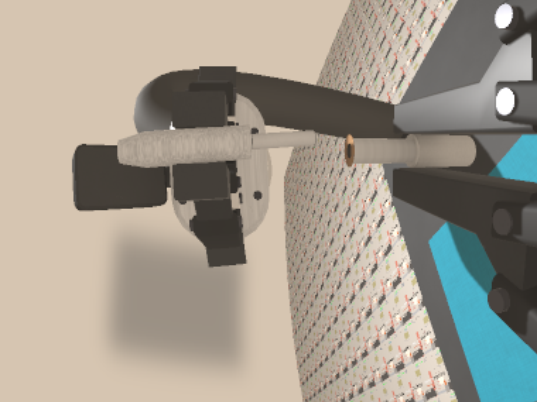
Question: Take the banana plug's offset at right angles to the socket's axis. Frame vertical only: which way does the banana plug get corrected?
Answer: Toward the bottom

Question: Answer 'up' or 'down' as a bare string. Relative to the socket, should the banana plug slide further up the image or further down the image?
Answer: down

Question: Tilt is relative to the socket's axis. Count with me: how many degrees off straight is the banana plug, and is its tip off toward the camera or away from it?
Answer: 6 degrees, away from the camera.

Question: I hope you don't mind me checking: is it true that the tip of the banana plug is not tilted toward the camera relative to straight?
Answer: Yes

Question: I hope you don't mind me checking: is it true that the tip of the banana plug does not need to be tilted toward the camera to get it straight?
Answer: No

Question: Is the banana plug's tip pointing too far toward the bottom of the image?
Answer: No

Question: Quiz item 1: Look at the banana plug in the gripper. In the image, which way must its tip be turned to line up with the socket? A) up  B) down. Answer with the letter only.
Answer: B
